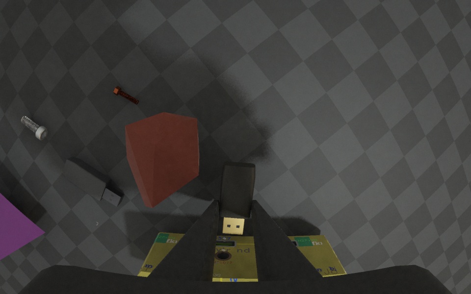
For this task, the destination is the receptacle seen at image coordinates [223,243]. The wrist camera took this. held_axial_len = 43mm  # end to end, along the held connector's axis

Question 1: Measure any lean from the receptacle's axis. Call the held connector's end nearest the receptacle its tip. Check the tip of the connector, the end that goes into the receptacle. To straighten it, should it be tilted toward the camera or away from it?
Toward the camera

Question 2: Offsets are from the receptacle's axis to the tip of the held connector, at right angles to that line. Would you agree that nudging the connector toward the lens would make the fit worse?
No

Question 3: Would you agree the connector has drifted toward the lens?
No

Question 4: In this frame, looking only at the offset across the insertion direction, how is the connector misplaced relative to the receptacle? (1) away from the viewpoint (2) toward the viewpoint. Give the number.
1

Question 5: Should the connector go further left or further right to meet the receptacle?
left

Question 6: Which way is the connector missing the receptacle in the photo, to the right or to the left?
It's missing it to the right.

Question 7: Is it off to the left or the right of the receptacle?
right

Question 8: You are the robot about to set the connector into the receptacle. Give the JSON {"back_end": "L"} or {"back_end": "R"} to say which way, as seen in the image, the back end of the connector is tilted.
{"back_end": "R"}
